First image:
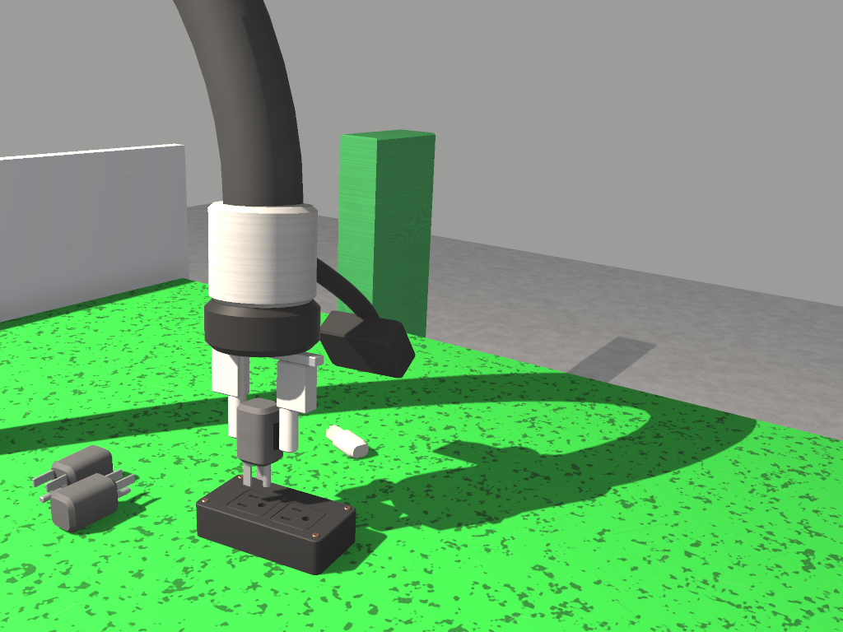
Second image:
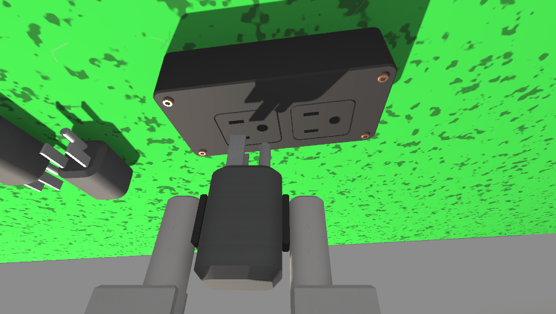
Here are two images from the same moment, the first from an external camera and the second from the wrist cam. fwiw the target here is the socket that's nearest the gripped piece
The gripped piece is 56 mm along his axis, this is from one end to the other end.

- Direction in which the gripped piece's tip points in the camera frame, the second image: [0.00, -0.80, 0.60]
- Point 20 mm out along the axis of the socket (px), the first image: (254, 475)
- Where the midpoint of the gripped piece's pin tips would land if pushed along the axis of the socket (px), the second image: (252, 123)
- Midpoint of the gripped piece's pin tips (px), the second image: (252, 145)
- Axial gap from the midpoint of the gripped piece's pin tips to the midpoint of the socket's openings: 12.0 mm

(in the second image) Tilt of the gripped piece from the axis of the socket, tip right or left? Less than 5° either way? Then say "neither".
neither

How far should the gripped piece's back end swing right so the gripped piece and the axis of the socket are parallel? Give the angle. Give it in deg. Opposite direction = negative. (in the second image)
4
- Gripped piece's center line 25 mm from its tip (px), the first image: (260, 448)

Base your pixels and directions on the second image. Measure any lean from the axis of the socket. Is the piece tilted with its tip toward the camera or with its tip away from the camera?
It's tilted 4° with its tip away from the camera.
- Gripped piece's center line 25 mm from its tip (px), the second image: (247, 196)

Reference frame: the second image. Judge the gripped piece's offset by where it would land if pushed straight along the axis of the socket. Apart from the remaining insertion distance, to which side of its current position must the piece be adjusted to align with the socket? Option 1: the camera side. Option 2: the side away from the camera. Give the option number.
2

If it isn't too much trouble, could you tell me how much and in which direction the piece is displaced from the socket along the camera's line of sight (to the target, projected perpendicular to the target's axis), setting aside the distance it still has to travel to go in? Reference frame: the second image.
4.2 mm toward the camera
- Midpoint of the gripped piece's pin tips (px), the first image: (260, 484)
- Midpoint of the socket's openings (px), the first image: (254, 502)
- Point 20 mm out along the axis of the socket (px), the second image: (249, 165)
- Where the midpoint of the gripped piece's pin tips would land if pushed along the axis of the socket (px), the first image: (260, 500)
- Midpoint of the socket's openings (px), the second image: (250, 129)
